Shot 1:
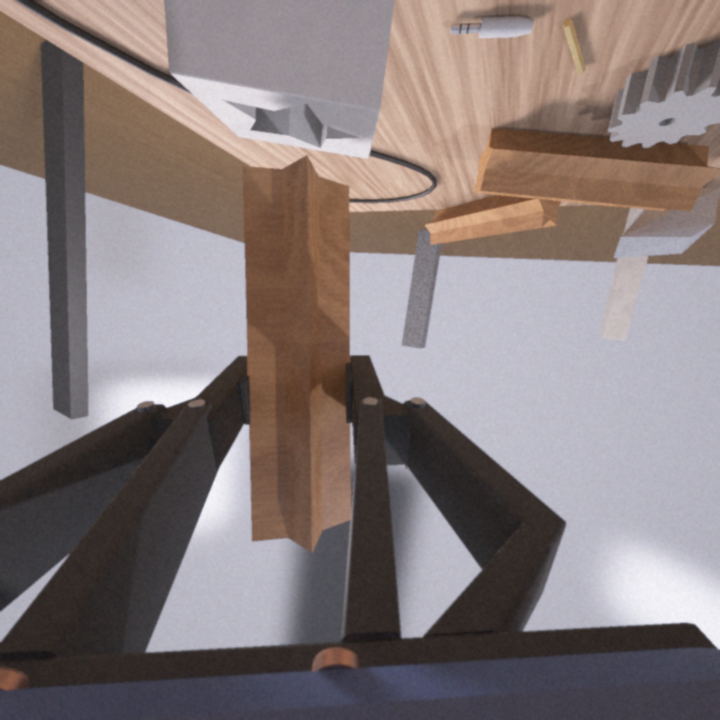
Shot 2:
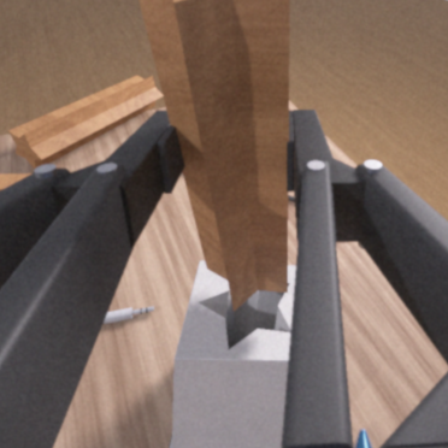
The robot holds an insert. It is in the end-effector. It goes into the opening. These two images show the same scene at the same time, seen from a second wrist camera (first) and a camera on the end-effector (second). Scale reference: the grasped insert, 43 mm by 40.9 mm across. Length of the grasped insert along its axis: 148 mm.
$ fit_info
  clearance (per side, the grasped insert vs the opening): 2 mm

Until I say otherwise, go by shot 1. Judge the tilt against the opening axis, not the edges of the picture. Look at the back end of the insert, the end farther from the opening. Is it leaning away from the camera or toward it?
Toward it
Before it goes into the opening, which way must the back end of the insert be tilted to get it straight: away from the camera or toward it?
The back end must be tilted 19° away from the camera.
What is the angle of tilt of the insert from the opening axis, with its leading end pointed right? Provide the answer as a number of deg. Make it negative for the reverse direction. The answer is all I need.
-4
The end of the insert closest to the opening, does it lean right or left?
It leans left.
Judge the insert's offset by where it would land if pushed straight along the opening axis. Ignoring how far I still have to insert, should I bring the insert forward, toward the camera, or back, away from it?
I should bring it forward.
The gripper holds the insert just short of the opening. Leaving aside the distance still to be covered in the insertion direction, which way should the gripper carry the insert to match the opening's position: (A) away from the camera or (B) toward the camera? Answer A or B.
B
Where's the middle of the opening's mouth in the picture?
[294, 126]
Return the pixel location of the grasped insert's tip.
[296, 184]
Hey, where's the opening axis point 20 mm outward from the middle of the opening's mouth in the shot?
[291, 185]
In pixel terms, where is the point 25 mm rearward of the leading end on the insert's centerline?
[297, 244]
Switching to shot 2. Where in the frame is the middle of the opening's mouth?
[250, 304]
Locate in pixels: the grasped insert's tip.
[251, 267]
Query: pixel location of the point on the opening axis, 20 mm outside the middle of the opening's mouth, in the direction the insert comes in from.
[253, 274]
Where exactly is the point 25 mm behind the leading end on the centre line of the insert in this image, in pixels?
[248, 239]
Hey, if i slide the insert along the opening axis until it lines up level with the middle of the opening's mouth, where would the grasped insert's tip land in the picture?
[248, 295]
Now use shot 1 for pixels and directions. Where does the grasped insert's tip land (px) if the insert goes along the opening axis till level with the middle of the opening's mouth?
[299, 131]
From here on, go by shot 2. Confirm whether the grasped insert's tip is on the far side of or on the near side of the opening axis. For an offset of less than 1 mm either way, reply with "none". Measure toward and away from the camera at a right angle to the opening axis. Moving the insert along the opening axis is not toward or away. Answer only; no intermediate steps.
far side
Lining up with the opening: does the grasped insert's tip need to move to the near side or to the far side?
near side
